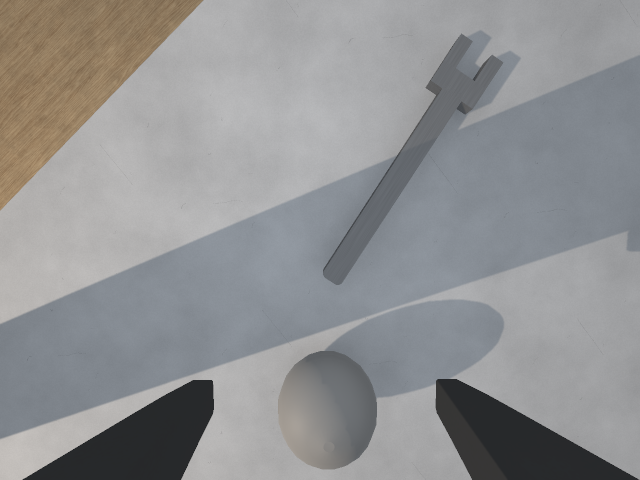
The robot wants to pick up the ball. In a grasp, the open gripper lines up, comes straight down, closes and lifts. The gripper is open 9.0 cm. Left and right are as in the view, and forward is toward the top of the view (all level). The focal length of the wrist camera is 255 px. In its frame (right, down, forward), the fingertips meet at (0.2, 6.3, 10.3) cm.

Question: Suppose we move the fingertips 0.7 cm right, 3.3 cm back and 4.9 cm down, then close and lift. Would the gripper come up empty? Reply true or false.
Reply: false

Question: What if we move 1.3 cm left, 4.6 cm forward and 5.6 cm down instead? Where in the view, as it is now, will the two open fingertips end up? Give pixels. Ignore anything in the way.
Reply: (227, 261) and (374, 260)
